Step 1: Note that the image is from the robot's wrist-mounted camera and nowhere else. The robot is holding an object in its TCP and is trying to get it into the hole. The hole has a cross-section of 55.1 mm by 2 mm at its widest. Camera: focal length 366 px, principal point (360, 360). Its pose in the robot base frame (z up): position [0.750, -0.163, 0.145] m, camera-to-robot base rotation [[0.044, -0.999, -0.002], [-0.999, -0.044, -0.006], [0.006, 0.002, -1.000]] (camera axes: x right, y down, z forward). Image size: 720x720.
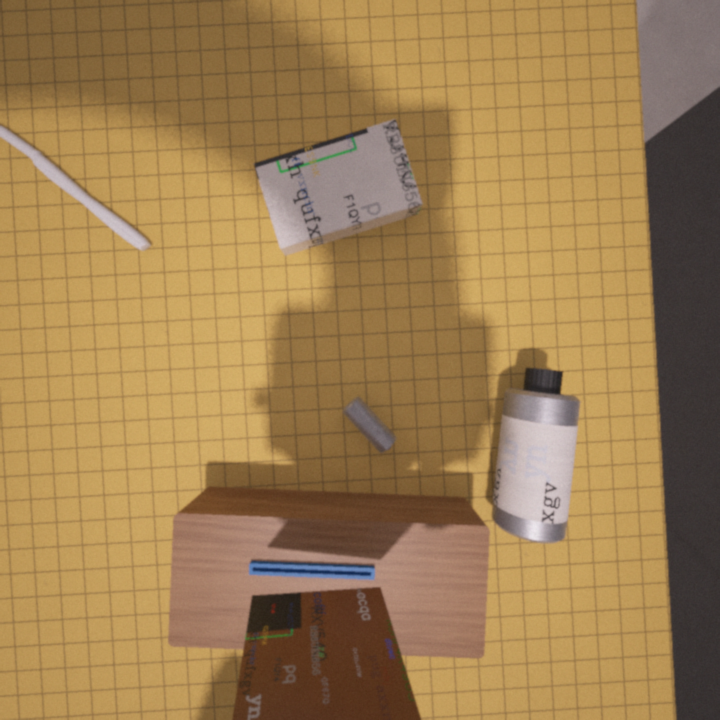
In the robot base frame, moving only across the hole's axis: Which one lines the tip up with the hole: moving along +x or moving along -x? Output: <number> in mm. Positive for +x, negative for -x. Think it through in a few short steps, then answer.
Move right ≈ -4.3 mm, along [-0.15, -0.99, 0.00]
Move to the far side ≈ 1.5 mm, along [-0.99, 0.15, 0.00]
x: -4.3 × -0.15 + 1.5 × -0.99 = -0.8 mm
Final answer: -0.8
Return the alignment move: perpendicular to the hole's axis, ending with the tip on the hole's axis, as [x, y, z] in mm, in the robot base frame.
[-0.8, 4.5, 0.0]
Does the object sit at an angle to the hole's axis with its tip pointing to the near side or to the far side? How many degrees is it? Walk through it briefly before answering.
Tip at (318, 591)
30 mm back along its center line: (323, 656)
If it were straight, that would be at (308, 647)
The difference has a component of 7.5 px to the far side
At about 2.93 px/mm, that's 7.5 / 2.93 = 2.6 mm
Its rear end leans asin(2.6 / 30) = 5° that way, so its tip points to the near side
Final answer: Near side, 5°
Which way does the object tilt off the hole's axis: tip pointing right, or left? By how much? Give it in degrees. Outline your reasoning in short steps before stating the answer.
Tip at (318, 591)
30 mm back along its center line: (323, 656)
If it were straight, that would be at (308, 647)
The difference has a component of 16.1 px right
At about 2.93 px/mm, that's 16.1 / 2.93 = 5.5 mm
Its rear end leans asin(5.5 / 30) = 11° that way, so its tip points left
Final answer: Left, 11°
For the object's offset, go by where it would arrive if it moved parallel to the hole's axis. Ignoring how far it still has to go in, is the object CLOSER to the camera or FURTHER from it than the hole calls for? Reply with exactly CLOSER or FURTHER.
CLOSER
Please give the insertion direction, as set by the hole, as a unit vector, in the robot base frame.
[0.00, 0.00, -1.00]
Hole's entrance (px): (312, 571)
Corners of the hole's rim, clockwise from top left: (253, 567), (370, 571), (370, 576), (253, 571)
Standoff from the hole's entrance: 15.5 mm
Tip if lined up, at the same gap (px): (307, 593)
